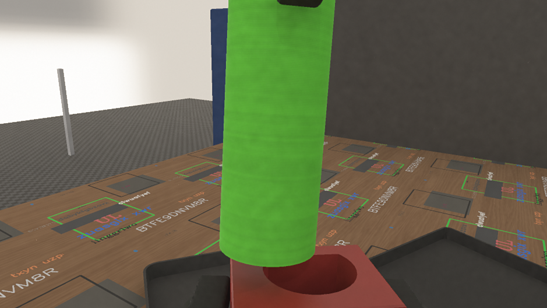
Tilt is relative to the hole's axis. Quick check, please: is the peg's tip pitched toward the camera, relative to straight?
Yes
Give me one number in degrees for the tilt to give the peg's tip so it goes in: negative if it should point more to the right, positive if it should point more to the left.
-2°
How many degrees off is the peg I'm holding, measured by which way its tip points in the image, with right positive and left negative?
-2°
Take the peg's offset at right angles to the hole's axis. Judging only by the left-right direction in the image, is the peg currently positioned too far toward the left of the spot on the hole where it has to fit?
Yes
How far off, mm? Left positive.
11.3 mm
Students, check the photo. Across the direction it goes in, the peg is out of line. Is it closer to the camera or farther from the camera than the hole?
Closer
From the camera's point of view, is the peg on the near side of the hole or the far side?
The near side.
